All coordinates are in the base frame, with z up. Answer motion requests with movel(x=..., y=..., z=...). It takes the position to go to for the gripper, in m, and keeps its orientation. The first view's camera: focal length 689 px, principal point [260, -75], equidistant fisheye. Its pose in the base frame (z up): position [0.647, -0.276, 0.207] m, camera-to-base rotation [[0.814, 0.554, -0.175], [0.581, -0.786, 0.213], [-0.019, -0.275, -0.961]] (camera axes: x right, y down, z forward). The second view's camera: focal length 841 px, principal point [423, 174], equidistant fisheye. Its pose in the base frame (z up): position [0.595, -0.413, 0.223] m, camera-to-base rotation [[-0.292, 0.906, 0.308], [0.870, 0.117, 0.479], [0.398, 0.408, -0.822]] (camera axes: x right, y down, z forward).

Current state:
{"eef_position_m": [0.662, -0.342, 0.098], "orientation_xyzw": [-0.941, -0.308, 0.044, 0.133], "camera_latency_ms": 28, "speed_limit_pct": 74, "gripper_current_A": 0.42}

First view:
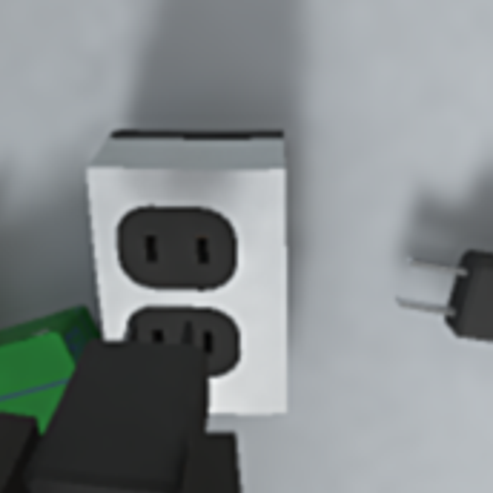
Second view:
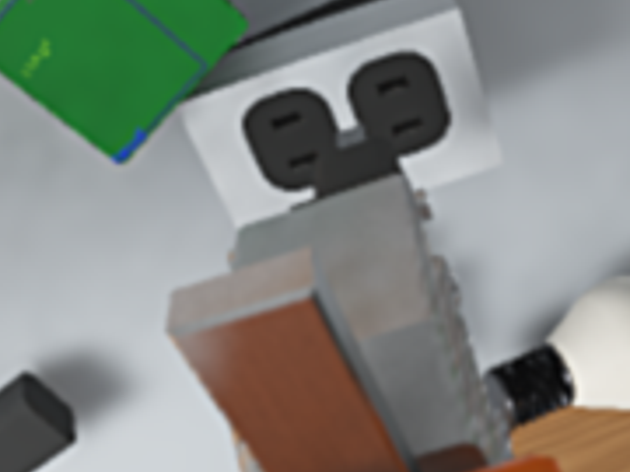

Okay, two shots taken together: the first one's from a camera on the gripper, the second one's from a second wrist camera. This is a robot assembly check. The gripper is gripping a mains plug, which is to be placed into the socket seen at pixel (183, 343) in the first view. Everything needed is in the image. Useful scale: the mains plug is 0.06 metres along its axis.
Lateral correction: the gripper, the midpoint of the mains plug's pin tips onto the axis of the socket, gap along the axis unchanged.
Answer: movel(x=0.673, y=-0.354, z=0.093)
